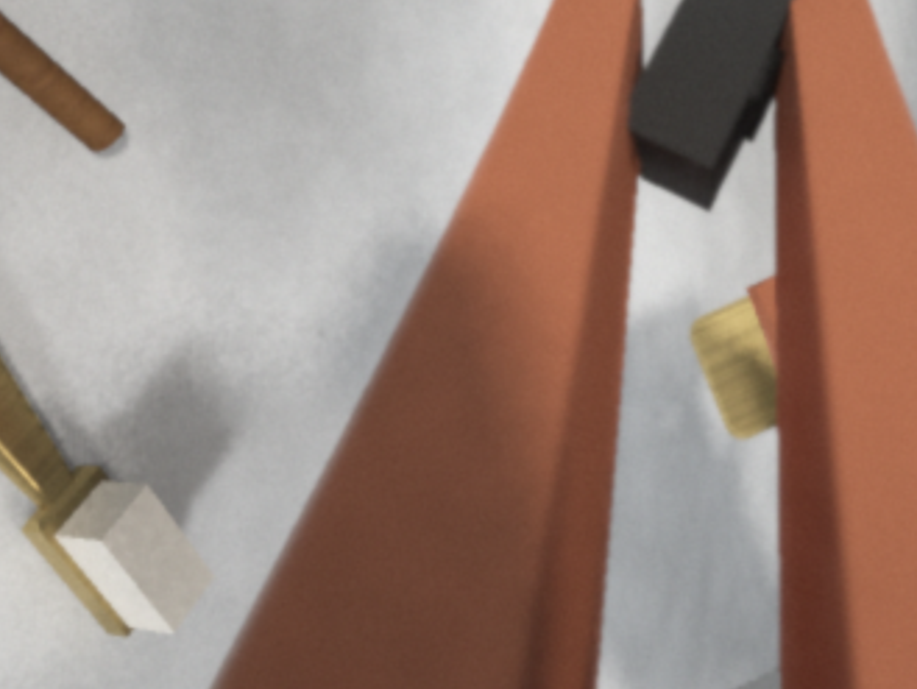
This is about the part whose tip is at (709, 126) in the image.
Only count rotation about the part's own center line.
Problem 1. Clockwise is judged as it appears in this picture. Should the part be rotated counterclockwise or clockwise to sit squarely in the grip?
Counterclockwise

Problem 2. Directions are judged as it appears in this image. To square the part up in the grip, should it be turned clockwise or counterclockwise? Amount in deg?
Counterclockwise, 24.1°
